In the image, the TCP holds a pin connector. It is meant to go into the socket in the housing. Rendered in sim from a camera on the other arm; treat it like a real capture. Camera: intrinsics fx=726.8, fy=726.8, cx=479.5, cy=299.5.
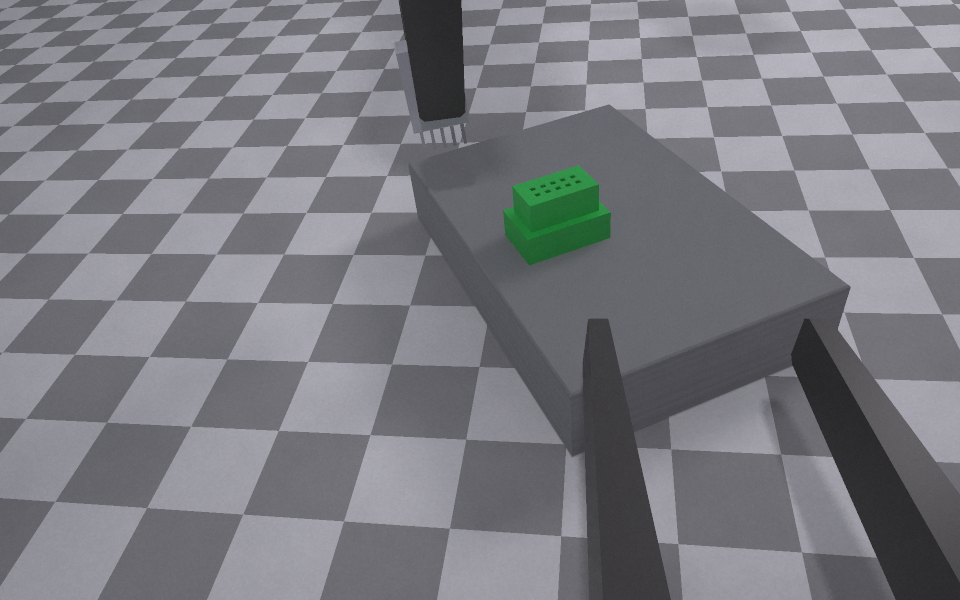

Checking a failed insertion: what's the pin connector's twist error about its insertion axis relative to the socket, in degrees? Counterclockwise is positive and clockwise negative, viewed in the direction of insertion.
-13°
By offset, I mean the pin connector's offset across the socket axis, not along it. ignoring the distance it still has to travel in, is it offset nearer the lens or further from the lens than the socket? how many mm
further from the lens, 21.5 mm
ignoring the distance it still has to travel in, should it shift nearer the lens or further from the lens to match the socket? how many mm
nearer the lens, 21.5 mm
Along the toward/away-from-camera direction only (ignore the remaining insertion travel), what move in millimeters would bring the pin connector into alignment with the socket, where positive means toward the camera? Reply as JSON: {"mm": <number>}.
{"mm": 21.5}
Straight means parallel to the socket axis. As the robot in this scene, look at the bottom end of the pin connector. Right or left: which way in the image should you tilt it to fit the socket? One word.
left
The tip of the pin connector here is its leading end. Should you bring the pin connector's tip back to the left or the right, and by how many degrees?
The left, 2°
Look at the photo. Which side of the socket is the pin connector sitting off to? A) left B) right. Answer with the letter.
A
